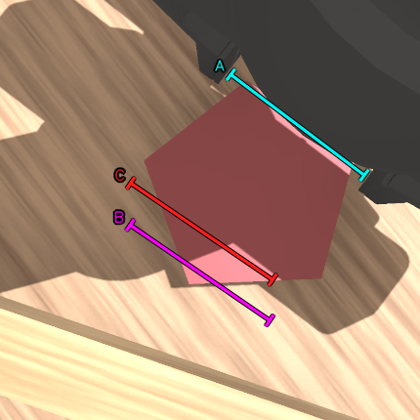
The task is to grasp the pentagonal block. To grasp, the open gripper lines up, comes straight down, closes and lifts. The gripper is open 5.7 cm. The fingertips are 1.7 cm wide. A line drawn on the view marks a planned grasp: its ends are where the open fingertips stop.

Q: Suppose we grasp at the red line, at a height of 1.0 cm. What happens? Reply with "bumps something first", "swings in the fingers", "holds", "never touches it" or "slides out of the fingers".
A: bumps something first
